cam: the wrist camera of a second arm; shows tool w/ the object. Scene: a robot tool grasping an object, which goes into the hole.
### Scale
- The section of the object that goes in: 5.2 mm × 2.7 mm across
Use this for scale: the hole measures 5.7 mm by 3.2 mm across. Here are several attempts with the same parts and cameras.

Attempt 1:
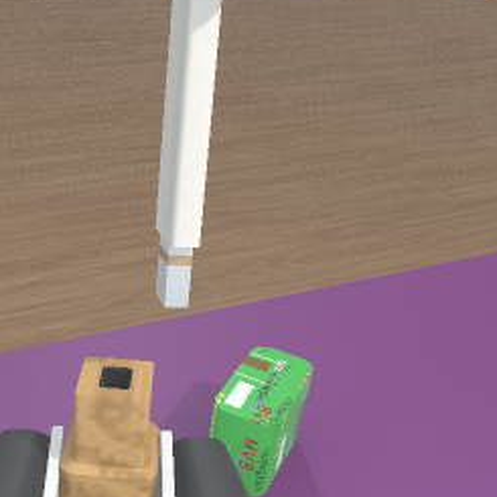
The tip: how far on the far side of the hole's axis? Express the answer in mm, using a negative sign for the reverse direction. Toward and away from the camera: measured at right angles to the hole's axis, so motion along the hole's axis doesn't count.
-0.2
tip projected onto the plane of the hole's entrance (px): [165, 381]
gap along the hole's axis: 10.3 mm

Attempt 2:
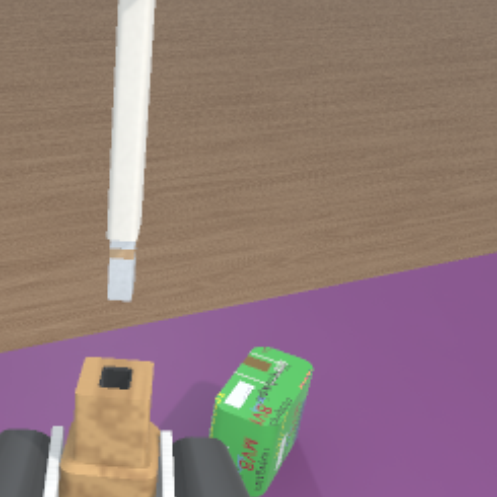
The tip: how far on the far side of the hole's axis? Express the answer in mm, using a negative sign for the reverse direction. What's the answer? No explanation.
0.0
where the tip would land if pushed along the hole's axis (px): [116, 377]
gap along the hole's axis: 10.8 mm

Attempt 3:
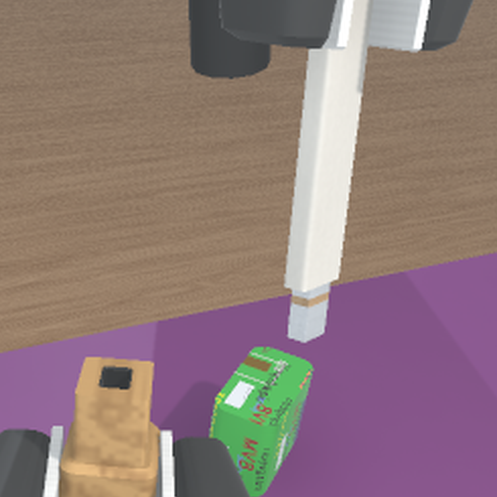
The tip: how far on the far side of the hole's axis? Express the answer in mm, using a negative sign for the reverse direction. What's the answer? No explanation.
+18.2
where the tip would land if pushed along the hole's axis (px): [304, 341]
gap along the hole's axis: 0.9 mm

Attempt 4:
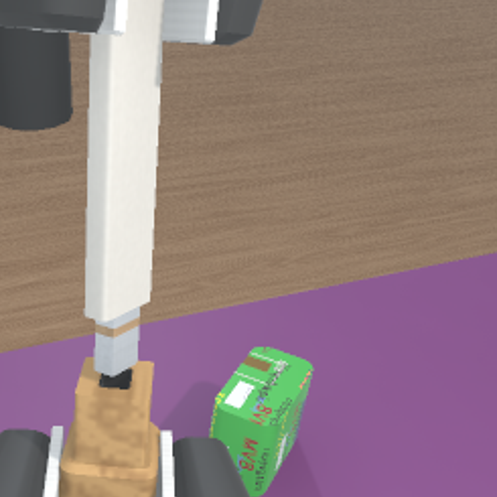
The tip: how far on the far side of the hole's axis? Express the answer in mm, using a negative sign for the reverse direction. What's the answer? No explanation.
0.0
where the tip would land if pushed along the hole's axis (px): [115, 377]
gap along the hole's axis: 1.4 mm

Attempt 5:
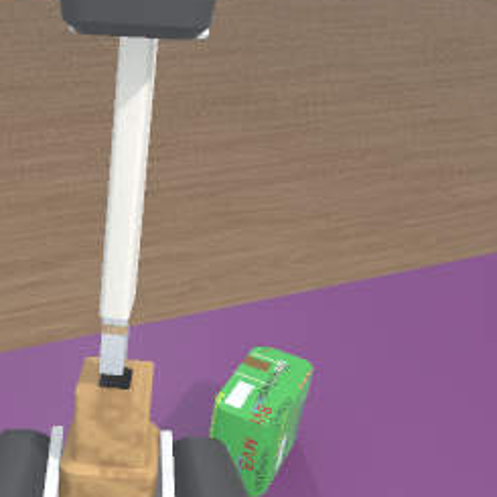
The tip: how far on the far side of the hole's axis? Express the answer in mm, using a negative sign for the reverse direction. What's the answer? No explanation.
-1.3
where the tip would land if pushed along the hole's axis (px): [111, 381]
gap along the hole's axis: 2.0 mm

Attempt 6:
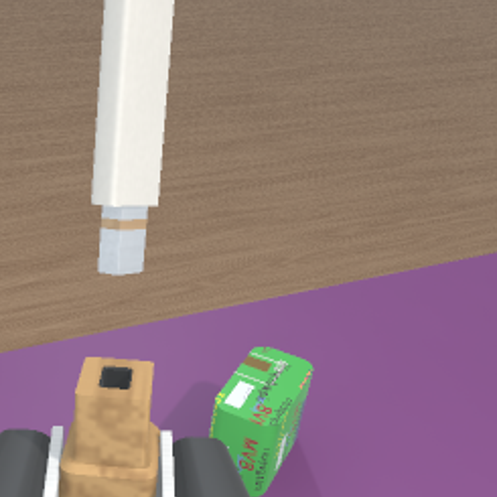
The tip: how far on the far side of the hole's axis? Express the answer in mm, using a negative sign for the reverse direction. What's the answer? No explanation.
-1.3
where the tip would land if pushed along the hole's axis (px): [114, 381]
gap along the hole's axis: 13.8 mm

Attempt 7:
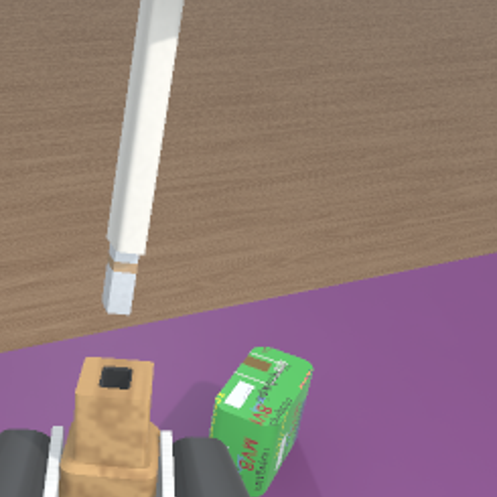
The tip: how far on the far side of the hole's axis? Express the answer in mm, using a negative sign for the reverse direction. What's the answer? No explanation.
+1.1
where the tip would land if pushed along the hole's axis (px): [111, 373]
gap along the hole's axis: 8.5 mm
